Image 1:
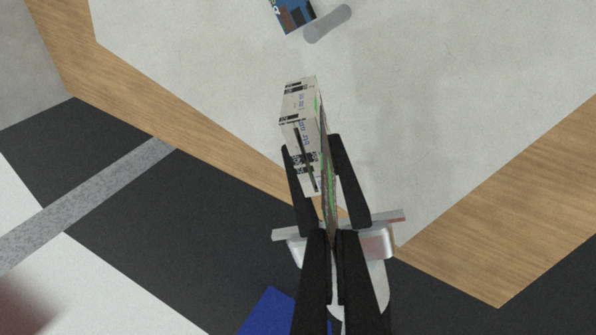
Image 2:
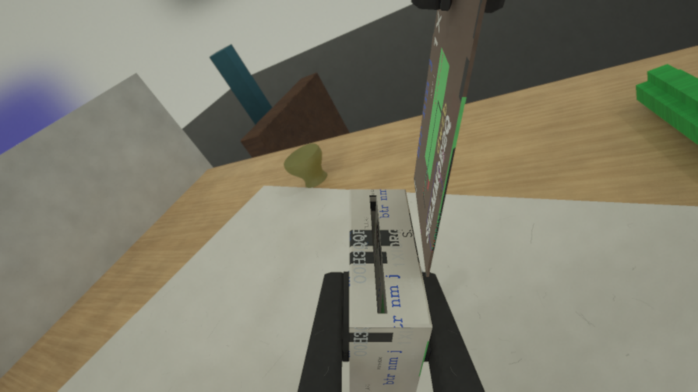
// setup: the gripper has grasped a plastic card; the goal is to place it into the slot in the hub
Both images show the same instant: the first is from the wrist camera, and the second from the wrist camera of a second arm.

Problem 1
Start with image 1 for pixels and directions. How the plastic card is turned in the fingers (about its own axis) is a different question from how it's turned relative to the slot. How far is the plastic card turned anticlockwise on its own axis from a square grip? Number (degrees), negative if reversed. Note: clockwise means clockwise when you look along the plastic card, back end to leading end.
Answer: +13
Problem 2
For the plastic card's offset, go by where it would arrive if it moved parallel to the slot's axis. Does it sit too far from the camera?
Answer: No.
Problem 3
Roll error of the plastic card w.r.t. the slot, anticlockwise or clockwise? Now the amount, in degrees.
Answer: clockwise, 3°
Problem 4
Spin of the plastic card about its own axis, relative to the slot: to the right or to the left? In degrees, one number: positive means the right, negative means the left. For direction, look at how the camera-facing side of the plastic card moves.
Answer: +3
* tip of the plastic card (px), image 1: (327, 142)
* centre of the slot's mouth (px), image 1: (306, 162)
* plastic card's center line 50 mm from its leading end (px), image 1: (330, 195)
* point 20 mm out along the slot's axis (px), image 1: (306, 181)
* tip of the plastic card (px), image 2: (420, 220)
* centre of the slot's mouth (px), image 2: (376, 244)
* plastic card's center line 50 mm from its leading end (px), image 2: (440, 96)
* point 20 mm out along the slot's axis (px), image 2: (379, 201)
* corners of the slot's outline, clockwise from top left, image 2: (369, 195), (376, 195), (387, 313), (377, 313)
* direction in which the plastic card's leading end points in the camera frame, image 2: [0.00, 0.78, 0.63]
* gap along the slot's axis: 0.1 mm
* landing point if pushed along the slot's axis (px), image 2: (420, 220)
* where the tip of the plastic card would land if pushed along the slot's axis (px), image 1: (327, 142)
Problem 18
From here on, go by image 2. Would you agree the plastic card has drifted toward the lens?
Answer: No
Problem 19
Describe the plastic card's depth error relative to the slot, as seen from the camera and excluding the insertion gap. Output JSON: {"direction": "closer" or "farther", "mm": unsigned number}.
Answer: {"direction": "farther", "mm": 15.3}
